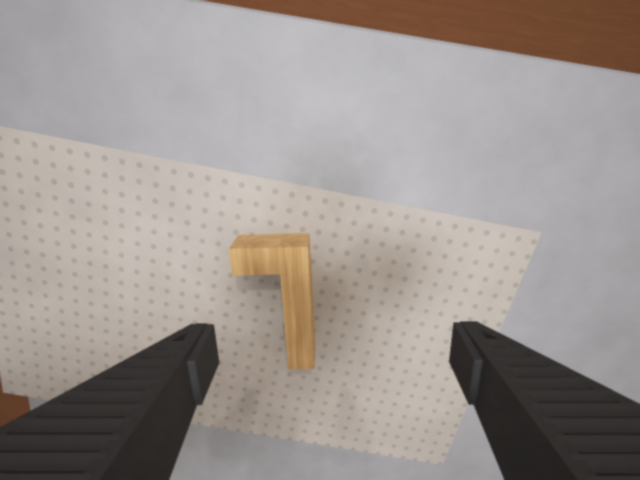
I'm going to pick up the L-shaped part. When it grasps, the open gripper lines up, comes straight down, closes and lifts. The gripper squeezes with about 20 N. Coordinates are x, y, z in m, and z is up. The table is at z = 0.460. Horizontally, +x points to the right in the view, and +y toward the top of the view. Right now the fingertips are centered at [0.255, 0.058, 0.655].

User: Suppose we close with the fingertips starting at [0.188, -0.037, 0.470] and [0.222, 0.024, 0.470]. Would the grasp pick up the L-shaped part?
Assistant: No.
